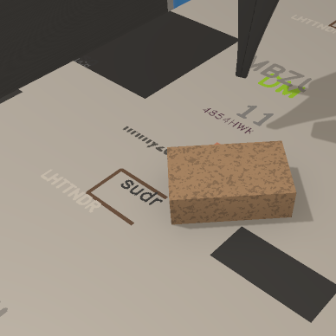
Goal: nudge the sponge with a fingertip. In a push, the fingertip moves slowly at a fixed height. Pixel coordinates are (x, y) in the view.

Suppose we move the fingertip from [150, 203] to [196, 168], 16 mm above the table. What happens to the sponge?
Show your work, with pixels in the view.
In the view, it goes mostly right.
The center of mass is at [228, 181].
The push's line passes above the center of mass.
Pushing right, above the center of mass, turns it clockwise.
Answer: It slides, and turns clockwise by about 25° (seen from above).
